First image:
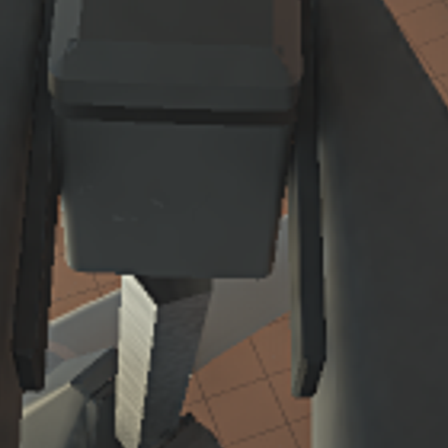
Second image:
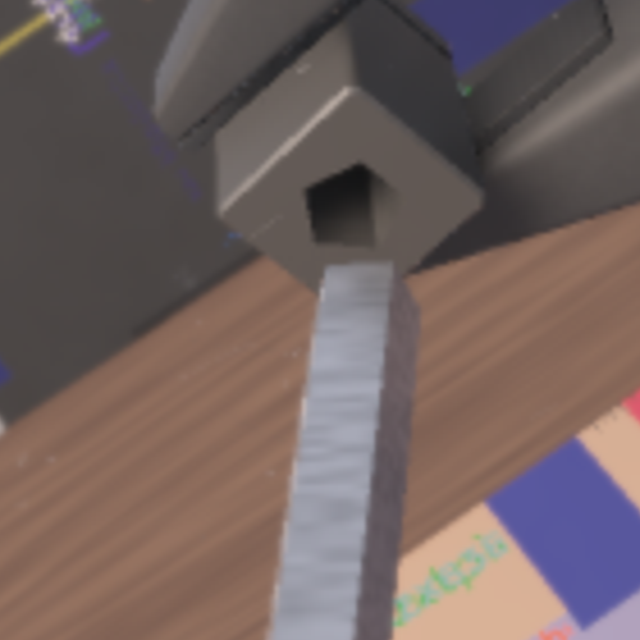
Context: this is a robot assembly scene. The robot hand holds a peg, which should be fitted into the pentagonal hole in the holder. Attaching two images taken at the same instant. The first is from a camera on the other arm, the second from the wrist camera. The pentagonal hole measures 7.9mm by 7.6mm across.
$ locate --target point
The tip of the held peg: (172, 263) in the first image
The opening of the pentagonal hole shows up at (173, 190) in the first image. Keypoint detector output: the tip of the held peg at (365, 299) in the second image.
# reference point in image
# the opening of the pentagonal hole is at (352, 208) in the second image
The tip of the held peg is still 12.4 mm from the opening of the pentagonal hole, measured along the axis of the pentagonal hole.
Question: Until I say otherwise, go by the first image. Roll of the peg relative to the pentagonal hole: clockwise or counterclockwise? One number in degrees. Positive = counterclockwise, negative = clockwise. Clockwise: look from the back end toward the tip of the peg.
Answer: -20

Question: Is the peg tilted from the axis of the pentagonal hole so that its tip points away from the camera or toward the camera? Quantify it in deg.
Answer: 10° toward
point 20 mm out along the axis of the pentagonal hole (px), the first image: (170, 302)
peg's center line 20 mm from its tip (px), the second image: (342, 498)
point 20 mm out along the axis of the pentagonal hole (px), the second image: (372, 361)
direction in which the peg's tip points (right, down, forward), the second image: [0.14, -0.66, 0.74]
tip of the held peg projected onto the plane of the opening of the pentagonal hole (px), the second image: (353, 209)
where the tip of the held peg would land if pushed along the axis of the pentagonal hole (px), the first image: (174, 191)

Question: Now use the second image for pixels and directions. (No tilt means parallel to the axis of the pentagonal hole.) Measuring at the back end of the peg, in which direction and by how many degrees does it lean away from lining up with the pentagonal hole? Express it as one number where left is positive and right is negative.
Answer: +9°
